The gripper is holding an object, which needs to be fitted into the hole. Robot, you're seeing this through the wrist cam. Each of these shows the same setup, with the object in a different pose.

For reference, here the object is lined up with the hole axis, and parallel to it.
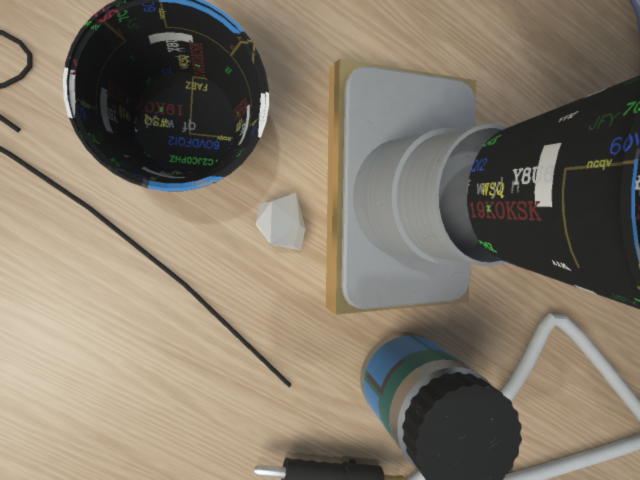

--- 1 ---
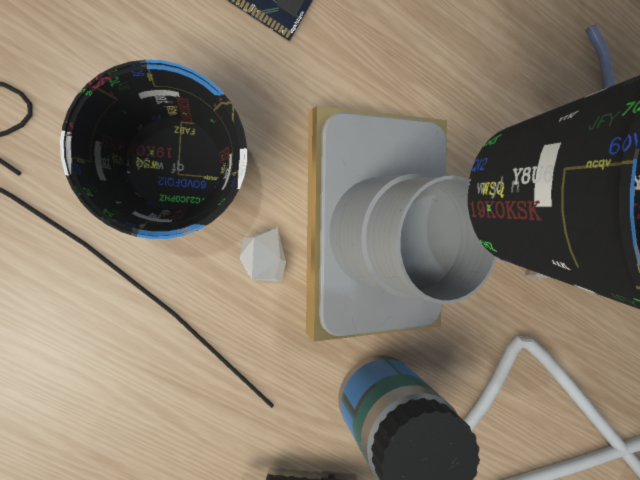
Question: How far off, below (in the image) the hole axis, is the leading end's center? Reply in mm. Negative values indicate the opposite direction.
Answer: -16.4
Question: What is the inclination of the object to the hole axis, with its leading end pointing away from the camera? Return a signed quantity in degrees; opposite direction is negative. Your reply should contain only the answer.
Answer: 0
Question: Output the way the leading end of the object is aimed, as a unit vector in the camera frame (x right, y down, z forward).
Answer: [-0.39, -0.07, 0.92]

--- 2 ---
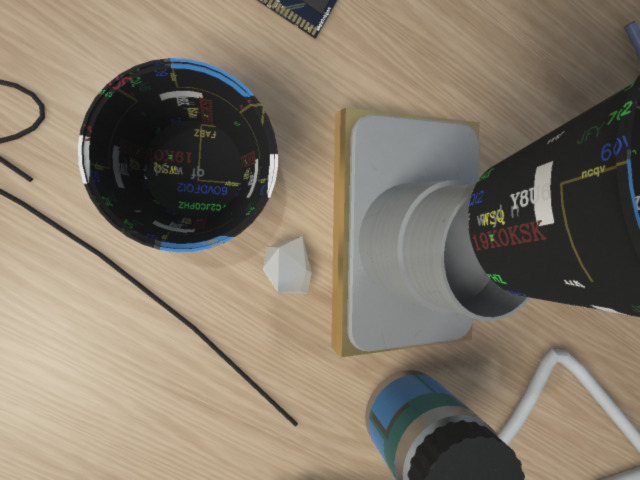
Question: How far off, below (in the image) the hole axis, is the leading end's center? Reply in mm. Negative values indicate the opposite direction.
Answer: -9.0
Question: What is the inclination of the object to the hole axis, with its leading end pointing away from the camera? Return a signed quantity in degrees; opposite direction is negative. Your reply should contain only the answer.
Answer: 1
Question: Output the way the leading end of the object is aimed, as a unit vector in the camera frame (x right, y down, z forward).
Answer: [-0.39, 0.13, 0.91]

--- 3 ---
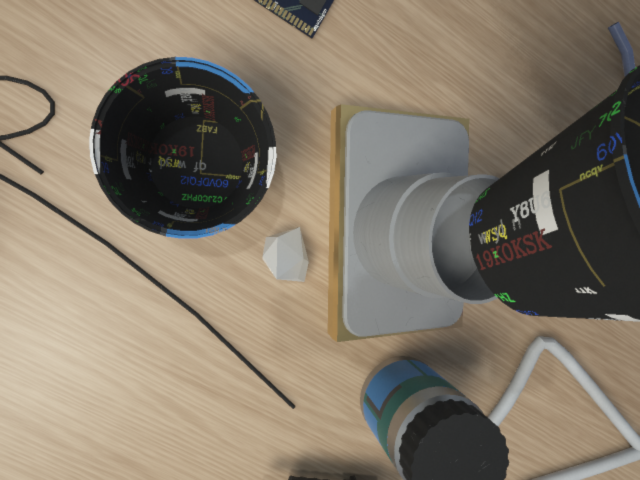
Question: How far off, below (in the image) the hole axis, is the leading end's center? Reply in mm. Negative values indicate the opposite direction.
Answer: 0.7
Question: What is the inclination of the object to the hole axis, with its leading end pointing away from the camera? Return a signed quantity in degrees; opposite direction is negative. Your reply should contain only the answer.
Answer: 2
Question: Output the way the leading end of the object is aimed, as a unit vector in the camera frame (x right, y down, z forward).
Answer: [-0.38, 0.27, 0.88]

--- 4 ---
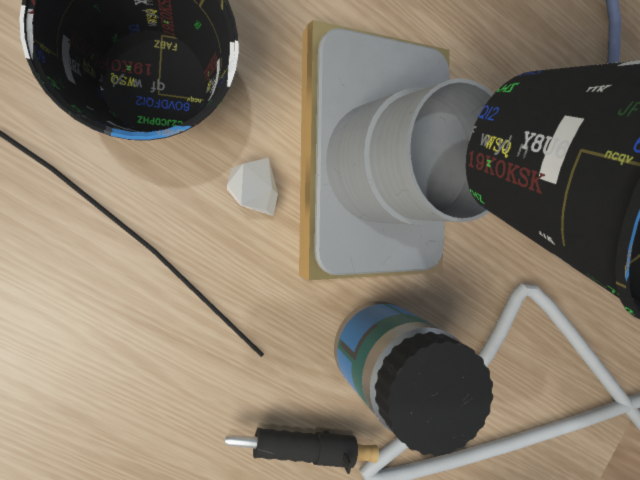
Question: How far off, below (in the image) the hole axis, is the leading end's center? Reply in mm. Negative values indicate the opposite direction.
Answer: 0.7
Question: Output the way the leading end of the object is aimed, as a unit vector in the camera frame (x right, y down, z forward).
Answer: [-0.45, -0.36, 0.82]

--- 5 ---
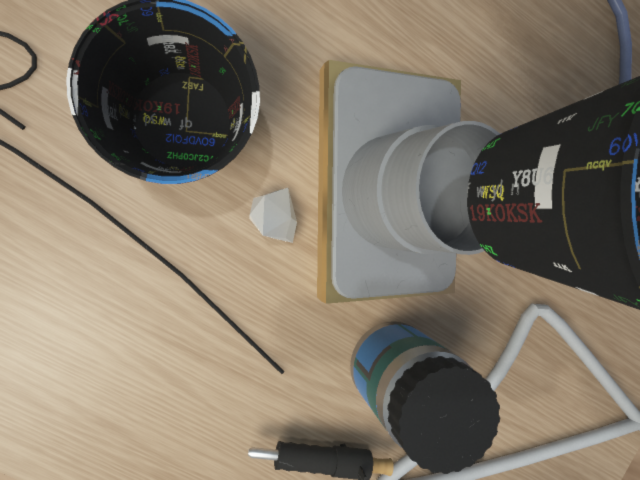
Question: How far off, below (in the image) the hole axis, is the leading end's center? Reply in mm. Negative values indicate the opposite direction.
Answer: 3.9
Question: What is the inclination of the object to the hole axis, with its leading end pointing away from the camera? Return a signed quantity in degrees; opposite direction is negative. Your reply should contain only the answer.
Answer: 0
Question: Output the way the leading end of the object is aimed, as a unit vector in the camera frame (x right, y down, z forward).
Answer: [-0.40, -0.04, 0.92]

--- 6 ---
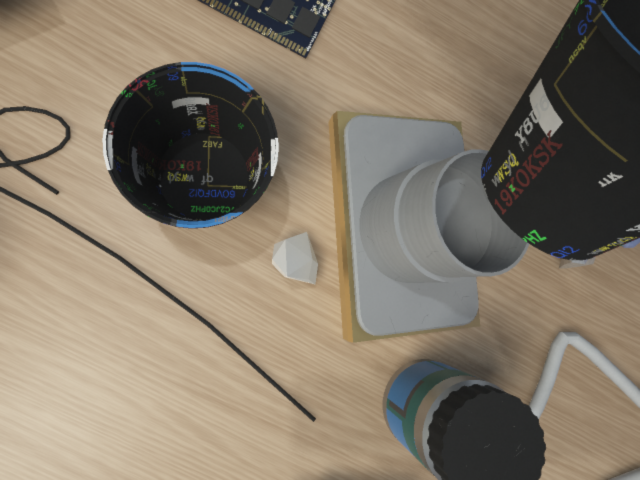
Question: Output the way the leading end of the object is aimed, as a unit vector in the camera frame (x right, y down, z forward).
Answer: [-0.27, 0.53, 0.80]

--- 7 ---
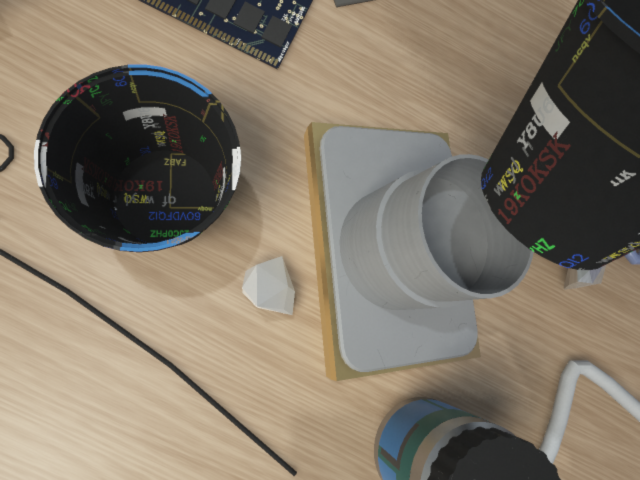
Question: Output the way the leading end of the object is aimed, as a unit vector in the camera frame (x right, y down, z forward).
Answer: [-0.30, 0.60, 0.74]
